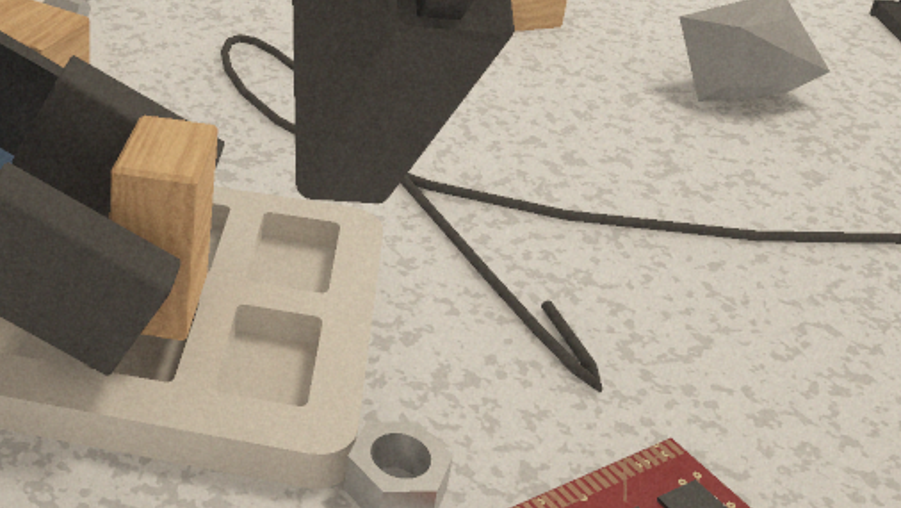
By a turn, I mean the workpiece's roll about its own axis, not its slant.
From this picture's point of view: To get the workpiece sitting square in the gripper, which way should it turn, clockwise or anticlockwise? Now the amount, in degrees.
2.5 degrees clockwise
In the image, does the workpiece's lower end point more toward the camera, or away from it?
Away
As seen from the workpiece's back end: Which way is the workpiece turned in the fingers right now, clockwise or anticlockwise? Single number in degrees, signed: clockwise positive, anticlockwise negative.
-2.5
